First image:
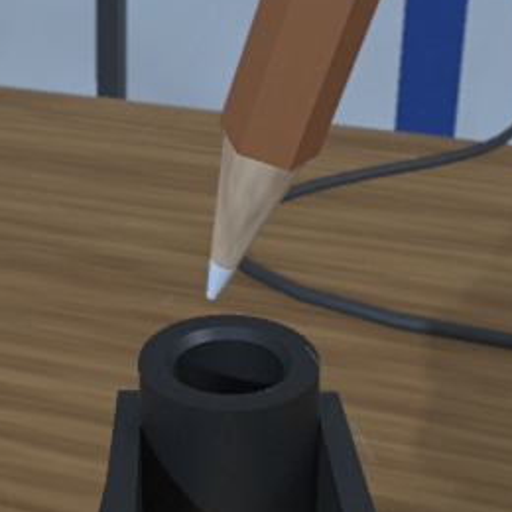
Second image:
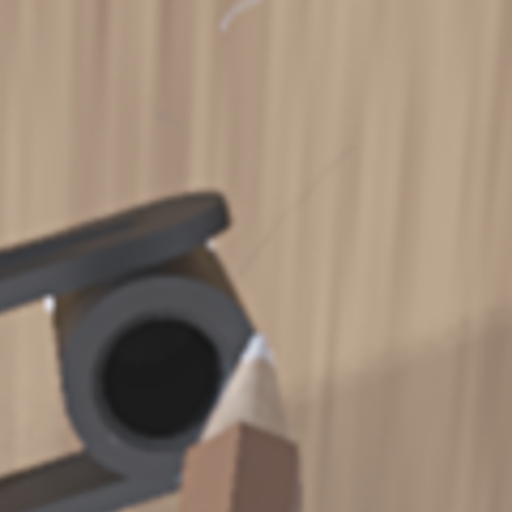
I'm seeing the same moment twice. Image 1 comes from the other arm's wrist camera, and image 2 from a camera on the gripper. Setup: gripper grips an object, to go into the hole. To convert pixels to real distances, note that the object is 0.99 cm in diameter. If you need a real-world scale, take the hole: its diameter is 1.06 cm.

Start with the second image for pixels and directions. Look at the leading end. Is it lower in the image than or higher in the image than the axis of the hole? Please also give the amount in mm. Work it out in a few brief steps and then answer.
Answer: Leading end at [260, 340], hole at [163, 381]
Gap along the axis ≈ 2.2 mm
Pushed straight in, it lands at [258, 335]
Its miss has a component of 47.0 px toward the top of the picture
Scale that way ≈ 11.84 px/mm
Offset = 47.0 / 11.84 = 4.0 mm
So: 4.0 mm higher

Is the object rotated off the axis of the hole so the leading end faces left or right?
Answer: right

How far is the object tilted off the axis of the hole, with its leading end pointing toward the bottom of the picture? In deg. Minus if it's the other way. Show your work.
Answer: Leading end at [260, 340]
20 mm back along its center line: [245, 472]
If it were straight, that would be at [288, 394]
The difference has a component of 82.6 px toward the bottom of the picture
At about 12.88 px/mm, that's 82.6 / 12.88 = 6.4 mm
Its rear end leans asin(6.4 / 20) = 19° that way, so its leading end points toward the top of the picture
So: -19
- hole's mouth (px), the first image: [228, 359]
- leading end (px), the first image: [211, 296]
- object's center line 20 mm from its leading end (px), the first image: [268, 140]
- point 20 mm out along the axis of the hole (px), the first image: [228, 166]
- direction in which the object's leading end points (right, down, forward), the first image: [-0.24, 0.82, 0.52]
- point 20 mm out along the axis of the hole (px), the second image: [181, 438]
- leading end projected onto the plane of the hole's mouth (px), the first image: [211, 315]

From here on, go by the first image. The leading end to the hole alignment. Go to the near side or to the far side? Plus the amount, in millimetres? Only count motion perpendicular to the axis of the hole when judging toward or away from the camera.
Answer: 8.5 mm to the near side

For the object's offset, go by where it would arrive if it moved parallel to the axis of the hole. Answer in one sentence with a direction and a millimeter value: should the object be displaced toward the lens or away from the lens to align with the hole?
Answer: It should be displaced 8.5 mm toward the lens.
